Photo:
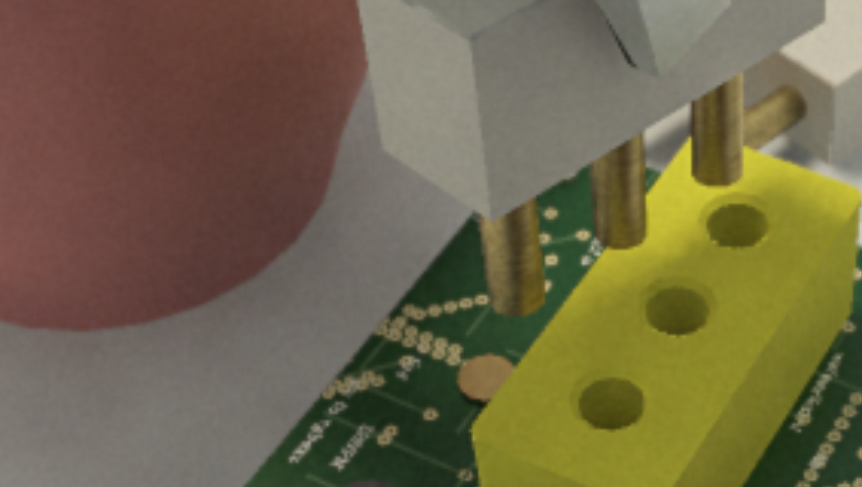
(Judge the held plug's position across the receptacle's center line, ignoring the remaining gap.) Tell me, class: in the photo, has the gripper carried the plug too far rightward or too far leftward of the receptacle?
It has carried it too far leftward.

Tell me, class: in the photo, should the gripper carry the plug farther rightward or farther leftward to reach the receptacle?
It should carry it farther rightward.

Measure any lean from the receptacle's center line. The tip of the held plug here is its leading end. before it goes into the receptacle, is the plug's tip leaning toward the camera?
yes

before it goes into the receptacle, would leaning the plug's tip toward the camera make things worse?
yes

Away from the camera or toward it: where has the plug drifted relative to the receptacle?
Away from it

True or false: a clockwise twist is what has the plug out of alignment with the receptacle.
True
